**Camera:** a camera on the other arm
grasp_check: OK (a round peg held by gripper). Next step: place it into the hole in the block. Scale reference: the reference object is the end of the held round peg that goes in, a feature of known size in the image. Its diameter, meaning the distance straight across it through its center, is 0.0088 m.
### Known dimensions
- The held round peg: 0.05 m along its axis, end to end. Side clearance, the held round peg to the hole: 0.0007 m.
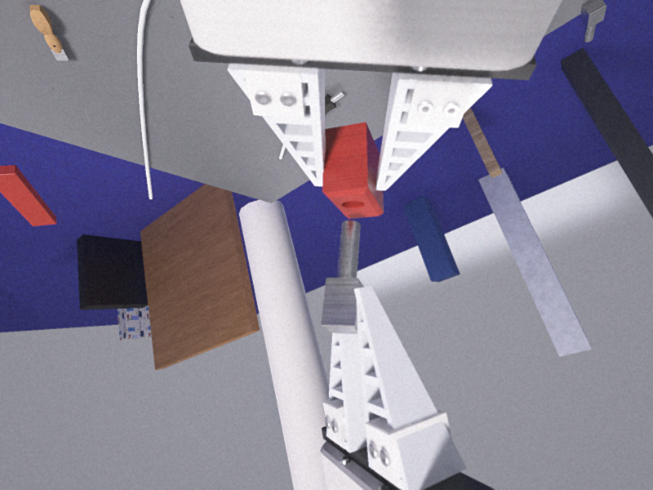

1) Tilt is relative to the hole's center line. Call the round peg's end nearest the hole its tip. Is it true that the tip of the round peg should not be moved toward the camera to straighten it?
No
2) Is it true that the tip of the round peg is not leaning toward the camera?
Yes
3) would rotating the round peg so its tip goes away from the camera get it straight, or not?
no
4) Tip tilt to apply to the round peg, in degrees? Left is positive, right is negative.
+5.0°
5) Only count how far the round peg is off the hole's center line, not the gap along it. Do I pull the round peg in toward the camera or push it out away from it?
Pull it in toward the camera, 9 mm.
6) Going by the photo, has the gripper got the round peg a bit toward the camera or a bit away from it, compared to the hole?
A bit away from the camera, 9 mm.
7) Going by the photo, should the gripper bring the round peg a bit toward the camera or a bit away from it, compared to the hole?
A bit toward the camera, 9 mm.
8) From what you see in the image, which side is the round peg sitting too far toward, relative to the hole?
The left
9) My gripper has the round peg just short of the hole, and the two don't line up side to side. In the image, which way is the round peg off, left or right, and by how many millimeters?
Left, 1 mm
